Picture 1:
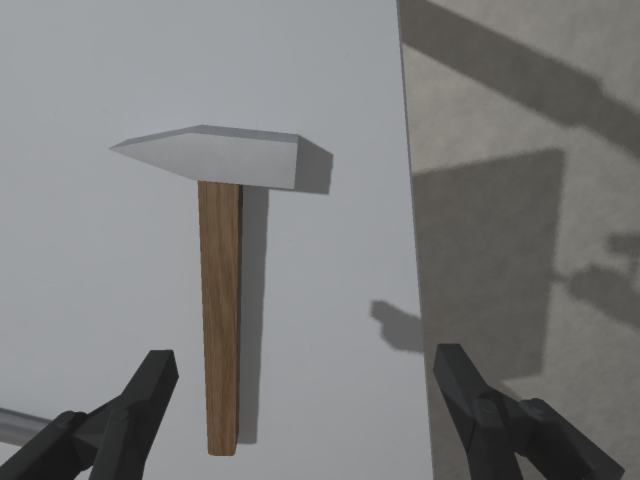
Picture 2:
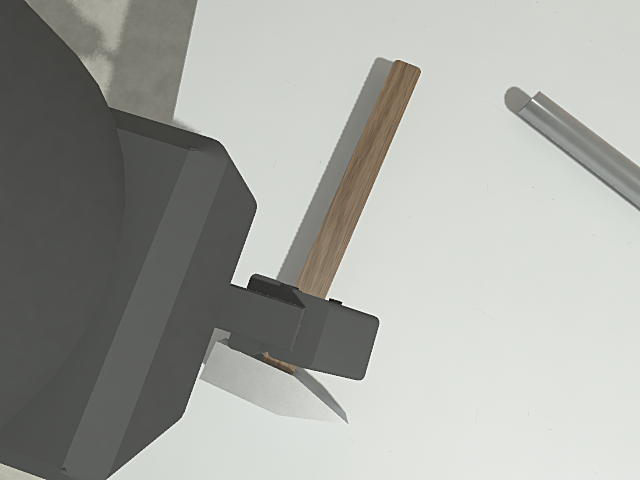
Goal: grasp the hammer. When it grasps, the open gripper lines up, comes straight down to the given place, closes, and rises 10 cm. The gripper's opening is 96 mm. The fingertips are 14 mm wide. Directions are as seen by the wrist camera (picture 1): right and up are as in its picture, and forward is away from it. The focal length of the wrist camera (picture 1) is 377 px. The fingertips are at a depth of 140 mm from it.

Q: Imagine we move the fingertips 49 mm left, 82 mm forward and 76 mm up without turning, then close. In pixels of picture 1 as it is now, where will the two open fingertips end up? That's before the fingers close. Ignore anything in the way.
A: (146, 188) and (310, 187)

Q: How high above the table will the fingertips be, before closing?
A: 12 mm

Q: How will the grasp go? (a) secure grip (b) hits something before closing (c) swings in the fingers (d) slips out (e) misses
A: a

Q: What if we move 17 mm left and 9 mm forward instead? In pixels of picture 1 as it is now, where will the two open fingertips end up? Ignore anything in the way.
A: (142, 356) and (385, 350)

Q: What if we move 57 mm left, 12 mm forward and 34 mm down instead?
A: (45, 439) and (287, 432)

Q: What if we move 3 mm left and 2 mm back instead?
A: (164, 366) and (428, 360)

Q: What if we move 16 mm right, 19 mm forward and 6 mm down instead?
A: (231, 364) and (458, 358)

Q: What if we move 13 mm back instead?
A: (160, 377) and (446, 370)

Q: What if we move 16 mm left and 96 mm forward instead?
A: (209, 313) and (363, 310)

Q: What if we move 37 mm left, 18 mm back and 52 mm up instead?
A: (38, 221) and (339, 218)

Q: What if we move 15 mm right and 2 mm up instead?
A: (218, 358) and (476, 352)
